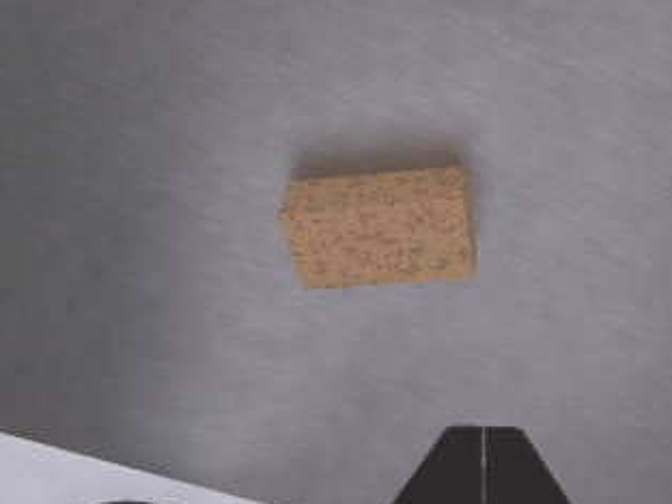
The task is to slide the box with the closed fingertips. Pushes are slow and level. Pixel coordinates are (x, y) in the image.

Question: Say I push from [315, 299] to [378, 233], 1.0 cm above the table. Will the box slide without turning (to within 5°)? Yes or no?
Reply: No
